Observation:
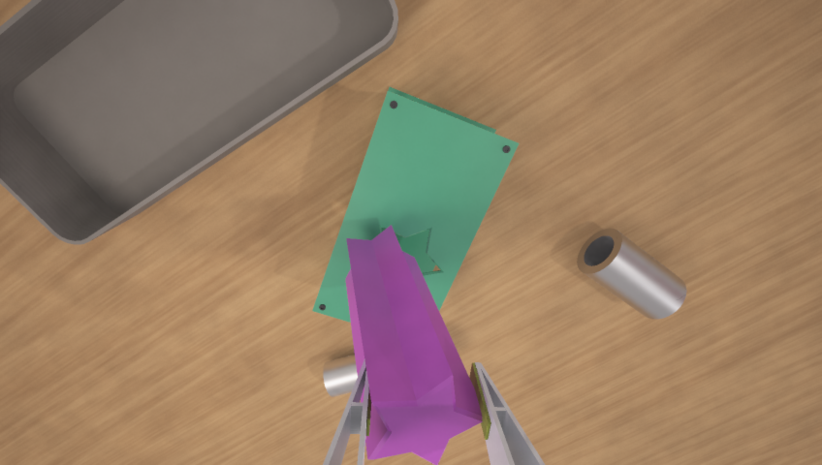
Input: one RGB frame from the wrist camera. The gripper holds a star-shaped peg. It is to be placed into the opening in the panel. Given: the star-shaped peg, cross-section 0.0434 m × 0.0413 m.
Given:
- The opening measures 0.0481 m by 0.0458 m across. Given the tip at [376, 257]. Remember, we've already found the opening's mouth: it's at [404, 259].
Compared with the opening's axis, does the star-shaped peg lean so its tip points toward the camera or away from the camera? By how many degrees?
3° toward
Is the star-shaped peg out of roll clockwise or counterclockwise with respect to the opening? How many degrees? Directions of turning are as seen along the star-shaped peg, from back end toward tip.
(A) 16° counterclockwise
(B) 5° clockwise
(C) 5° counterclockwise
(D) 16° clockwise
A
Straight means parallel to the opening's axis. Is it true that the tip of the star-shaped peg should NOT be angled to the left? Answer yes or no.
yes
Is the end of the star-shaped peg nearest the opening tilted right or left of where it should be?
left
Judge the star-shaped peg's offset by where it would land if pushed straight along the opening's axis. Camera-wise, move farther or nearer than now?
Farther
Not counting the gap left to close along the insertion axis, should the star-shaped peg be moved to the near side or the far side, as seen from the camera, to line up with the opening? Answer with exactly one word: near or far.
far
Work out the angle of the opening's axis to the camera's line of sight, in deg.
25
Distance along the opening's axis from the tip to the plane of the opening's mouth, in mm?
11.1 mm
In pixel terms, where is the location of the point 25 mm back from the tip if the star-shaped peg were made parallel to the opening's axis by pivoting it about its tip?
[374, 277]
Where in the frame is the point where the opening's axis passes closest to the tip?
[404, 266]
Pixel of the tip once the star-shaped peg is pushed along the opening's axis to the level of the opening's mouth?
[377, 249]
